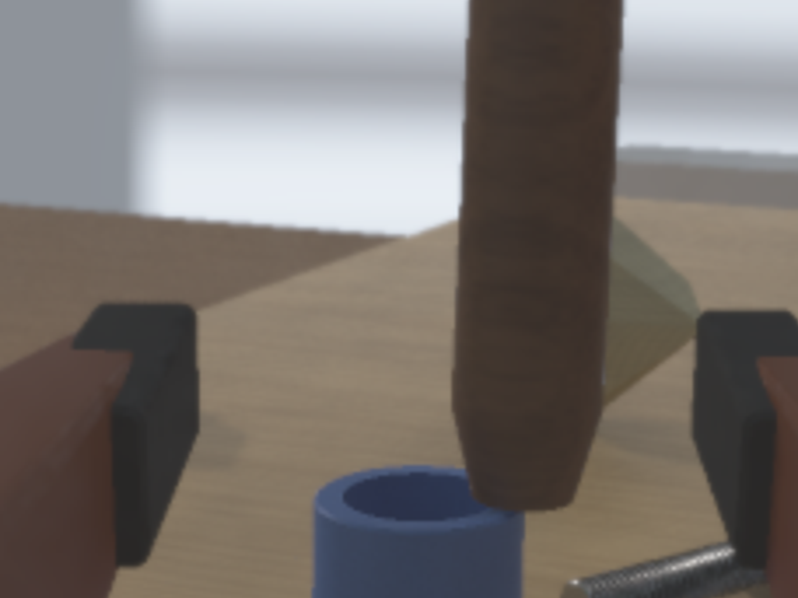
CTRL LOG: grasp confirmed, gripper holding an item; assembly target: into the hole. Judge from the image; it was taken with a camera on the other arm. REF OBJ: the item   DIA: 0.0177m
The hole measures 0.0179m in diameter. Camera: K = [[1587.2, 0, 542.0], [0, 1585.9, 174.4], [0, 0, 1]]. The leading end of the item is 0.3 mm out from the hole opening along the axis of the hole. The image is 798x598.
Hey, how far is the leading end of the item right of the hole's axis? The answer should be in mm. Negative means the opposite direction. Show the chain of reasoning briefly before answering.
Tip at (522, 495), hole at (420, 496)
Gap along the axis ≈ 0.3 mm
Pushed straight in, it lands at (522, 498)
Its miss has a component of 102.7 px right
Scale that way ≈ 8.59 px/mm
Offset = 102.7 / 8.59 = 12.0 mm
Answer: 12.0
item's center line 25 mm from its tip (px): (532, 284)
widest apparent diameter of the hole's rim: 154 px
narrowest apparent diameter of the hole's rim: 49 px
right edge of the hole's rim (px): (496, 497)
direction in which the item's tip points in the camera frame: [-0.05, 0.99, 0.10]
